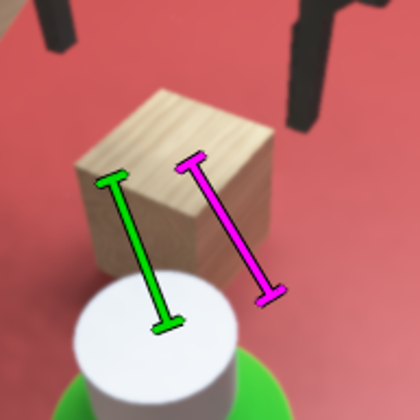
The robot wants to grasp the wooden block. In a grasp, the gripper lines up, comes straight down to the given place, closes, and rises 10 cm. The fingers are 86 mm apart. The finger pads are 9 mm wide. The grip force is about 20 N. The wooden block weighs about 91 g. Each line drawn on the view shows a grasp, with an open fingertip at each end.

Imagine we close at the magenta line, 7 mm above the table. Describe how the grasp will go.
It slips out as the fingers close.
